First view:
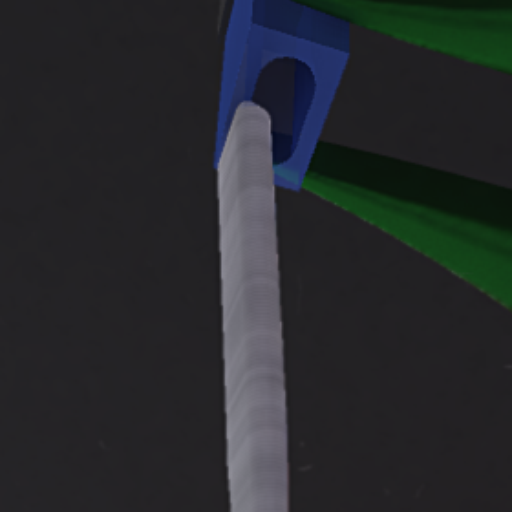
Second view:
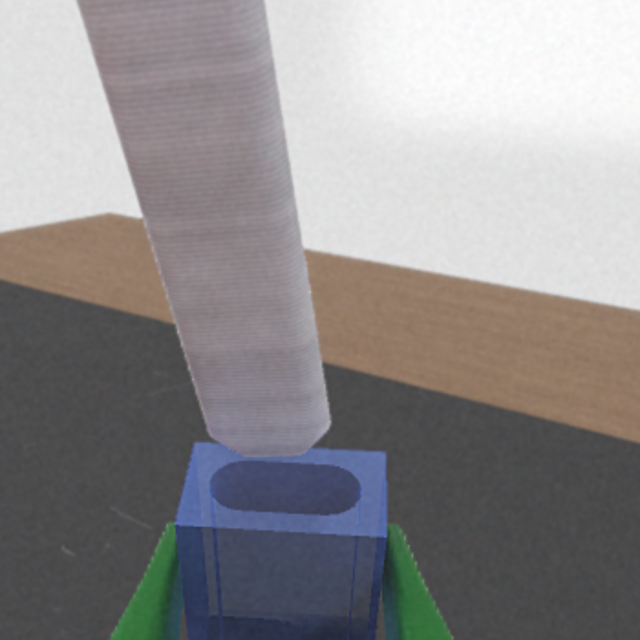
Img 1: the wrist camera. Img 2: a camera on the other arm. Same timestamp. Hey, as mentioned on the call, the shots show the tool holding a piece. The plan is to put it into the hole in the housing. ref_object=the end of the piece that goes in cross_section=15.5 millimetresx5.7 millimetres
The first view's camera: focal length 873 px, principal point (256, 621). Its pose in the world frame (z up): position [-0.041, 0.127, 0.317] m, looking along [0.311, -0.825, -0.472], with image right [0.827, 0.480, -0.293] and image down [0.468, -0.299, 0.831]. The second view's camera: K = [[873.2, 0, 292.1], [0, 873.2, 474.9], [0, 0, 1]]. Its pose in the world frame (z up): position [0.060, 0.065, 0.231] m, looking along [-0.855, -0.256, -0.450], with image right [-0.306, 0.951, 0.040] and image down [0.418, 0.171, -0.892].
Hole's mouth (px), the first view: (277, 114)
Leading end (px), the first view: (242, 124)
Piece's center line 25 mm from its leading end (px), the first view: (248, 257)
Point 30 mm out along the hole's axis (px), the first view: (270, 249)
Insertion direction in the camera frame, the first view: [0.04, -0.91, 0.42]
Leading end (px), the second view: (274, 446)
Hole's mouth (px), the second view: (285, 486)
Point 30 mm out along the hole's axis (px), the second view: (286, 270)
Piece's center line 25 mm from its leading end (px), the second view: (237, 287)
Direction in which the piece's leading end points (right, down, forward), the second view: [0.14, 0.65, 0.74]
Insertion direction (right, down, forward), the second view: [-0.01, 0.74, 0.67]
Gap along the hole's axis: 2.1 mm
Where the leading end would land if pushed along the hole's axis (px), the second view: (274, 458)
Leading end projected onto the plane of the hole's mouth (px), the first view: (243, 116)
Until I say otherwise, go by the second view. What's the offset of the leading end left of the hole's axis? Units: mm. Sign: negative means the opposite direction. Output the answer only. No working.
1.4
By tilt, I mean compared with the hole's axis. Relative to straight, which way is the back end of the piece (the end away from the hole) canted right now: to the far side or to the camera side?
Camera side
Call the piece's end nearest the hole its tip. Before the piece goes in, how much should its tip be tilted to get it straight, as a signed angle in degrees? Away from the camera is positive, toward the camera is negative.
-6°
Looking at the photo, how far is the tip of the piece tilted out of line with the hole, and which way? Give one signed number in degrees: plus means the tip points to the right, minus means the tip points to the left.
9°
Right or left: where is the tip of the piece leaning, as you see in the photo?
right
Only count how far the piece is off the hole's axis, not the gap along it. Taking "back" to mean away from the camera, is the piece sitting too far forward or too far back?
too far back
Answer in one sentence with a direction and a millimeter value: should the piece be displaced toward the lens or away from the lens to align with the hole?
It should be displaced 5.4 mm toward the lens.
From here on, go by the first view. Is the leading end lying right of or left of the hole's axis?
Left
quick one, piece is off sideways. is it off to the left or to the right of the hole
to the left
